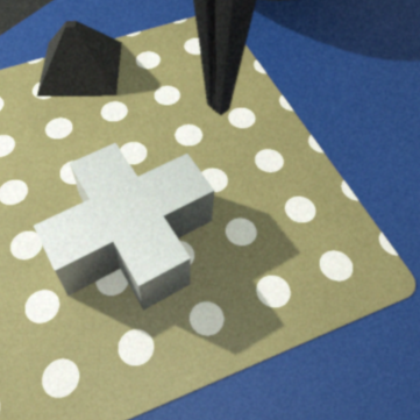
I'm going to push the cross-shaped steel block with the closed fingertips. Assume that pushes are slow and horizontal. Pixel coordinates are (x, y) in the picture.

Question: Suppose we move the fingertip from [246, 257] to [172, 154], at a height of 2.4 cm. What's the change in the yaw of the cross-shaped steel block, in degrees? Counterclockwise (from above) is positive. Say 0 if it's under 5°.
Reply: 38
